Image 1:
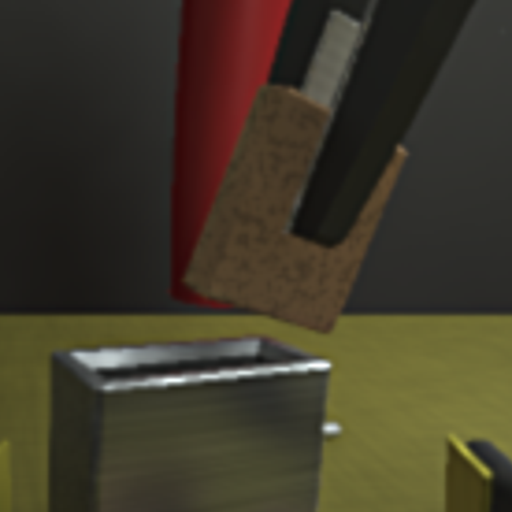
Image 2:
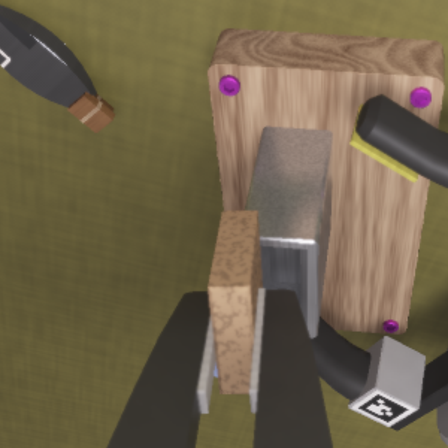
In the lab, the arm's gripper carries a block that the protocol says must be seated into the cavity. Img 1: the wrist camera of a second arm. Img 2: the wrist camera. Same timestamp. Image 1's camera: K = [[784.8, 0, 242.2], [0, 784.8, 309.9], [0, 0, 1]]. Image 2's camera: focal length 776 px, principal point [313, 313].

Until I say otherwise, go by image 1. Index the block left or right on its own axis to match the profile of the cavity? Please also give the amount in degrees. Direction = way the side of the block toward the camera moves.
Left, 2°

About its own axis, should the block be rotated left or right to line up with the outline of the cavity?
Left

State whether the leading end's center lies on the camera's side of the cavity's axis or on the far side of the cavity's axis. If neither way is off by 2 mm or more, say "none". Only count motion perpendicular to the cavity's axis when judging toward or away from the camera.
Far side

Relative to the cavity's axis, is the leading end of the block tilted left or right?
Left

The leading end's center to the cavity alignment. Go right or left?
Left

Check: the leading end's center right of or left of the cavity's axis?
Right

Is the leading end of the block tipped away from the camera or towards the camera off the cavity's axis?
Towards
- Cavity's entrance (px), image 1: [193, 356]
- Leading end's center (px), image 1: [259, 311]
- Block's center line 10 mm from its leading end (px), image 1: [281, 254]
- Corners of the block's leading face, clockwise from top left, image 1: [187, 286], [302, 322], [325, 334], [207, 299]
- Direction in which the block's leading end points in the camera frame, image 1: [-0.37, 0.92, 0.12]
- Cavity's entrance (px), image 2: [280, 291]
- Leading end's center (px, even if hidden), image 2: [244, 260]
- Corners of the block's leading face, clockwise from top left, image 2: [226, 212], [255, 211], [261, 304], [234, 305]
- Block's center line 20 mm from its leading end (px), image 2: [238, 307]
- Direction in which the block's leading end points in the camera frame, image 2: [-0.01, -0.56, 0.83]
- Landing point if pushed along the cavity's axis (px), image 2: [247, 246]
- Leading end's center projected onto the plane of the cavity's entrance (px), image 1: [257, 338]

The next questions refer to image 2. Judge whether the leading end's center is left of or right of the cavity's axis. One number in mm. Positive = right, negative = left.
-9.9

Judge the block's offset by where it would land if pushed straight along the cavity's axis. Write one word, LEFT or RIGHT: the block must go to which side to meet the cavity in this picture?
RIGHT

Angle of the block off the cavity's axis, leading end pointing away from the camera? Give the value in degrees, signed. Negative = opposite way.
18

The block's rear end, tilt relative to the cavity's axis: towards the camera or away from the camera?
Towards

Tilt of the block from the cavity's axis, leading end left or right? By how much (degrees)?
Left, 3°
